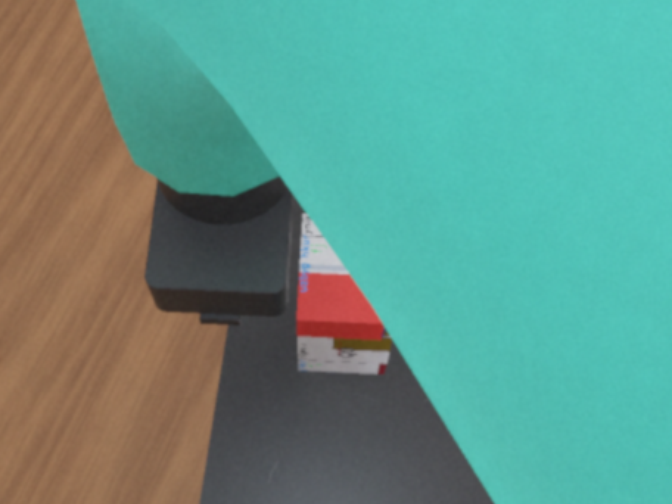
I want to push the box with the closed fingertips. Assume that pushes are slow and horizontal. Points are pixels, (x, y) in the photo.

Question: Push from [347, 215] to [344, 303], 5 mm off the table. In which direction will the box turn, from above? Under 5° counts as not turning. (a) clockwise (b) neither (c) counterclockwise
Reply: b

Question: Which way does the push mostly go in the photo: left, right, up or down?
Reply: down
